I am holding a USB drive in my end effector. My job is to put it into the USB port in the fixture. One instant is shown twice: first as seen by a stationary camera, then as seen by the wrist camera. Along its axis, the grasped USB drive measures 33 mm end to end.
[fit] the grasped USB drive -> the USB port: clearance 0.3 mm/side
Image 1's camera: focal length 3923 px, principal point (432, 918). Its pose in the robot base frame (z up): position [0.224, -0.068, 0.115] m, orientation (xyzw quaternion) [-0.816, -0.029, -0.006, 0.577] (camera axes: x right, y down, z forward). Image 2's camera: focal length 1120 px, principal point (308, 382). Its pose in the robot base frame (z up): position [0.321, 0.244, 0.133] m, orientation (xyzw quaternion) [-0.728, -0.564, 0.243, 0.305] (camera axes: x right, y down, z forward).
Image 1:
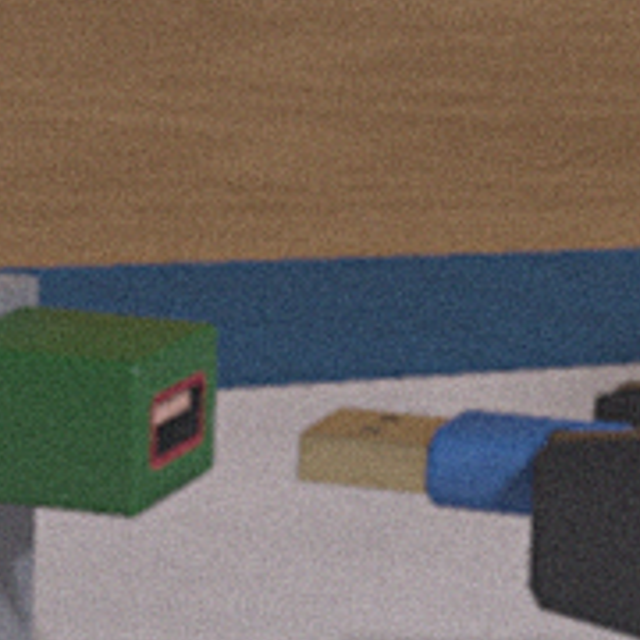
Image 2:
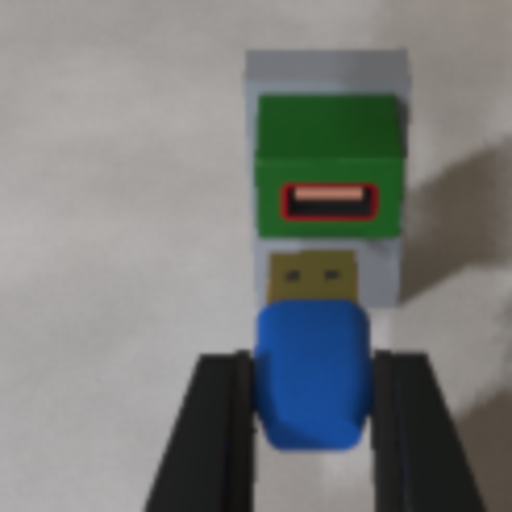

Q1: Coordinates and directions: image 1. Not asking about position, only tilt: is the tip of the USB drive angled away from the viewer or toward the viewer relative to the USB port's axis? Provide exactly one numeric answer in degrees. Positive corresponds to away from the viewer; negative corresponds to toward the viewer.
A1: 0
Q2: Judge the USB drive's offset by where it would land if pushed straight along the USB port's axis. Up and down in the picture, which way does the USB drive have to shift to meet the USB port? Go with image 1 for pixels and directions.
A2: Up
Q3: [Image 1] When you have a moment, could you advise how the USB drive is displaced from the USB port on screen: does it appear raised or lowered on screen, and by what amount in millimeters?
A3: Lowered, 0.7 mm
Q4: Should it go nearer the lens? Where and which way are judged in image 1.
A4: No
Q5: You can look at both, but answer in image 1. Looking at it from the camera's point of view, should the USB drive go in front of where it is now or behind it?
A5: behind
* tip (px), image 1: (318, 442)
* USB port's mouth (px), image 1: (177, 419)
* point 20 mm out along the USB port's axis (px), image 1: (389, 442)
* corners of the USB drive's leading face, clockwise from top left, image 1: (297, 431), (339, 405), (337, 454), (296, 481)
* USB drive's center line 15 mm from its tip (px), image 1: (480, 460)
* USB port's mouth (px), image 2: (329, 202)
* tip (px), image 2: (312, 262)
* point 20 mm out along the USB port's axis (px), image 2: (331, 288)
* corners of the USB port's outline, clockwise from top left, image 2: (286, 187), (372, 187), (371, 215), (286, 216)
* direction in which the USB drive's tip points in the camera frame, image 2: [0.00, -0.70, 0.72]
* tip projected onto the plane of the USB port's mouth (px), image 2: (312, 202)
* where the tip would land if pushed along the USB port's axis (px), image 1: (168, 426)
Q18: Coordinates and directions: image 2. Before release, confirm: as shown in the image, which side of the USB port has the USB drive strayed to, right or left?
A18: Left
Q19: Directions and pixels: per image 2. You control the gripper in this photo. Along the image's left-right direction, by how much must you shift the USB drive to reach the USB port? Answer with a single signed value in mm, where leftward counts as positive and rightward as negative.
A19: -2.5 mm
